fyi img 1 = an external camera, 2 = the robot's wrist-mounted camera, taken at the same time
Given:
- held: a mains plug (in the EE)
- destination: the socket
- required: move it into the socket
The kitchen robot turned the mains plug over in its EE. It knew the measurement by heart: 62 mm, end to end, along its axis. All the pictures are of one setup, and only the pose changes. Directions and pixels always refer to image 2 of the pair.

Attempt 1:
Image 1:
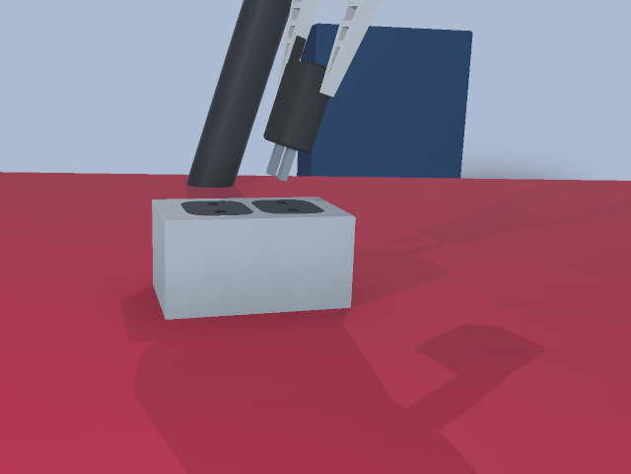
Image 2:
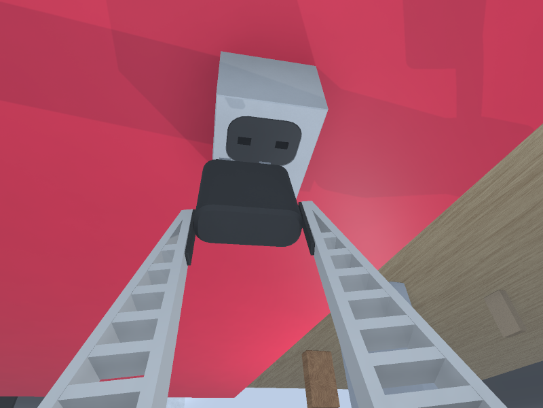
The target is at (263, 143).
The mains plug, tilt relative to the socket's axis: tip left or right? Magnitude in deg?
left, 2°

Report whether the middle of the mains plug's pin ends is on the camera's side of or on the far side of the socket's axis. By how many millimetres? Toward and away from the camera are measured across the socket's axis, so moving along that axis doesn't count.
far side, 2.3 mm

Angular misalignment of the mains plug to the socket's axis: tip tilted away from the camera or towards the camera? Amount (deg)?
away, 17°
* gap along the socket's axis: 13.9 mm

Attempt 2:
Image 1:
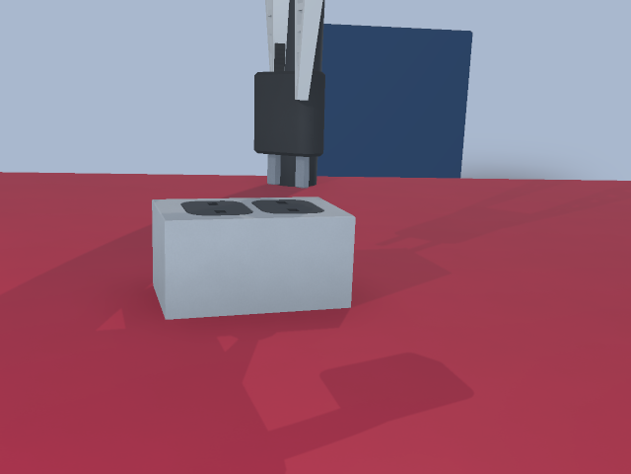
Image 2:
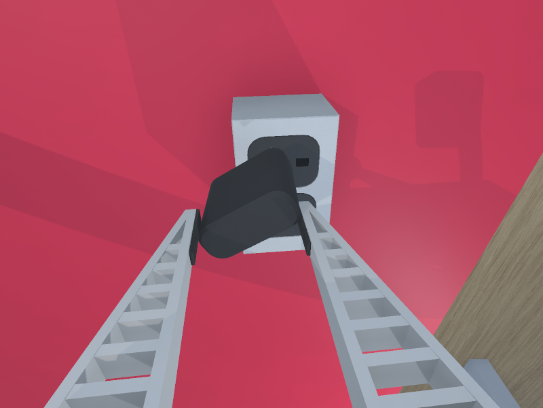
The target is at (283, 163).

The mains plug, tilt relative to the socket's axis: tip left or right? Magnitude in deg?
right, 3°

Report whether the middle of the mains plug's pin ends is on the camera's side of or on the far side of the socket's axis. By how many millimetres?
camera's side, 7.6 mm
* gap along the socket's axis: 7.9 mm
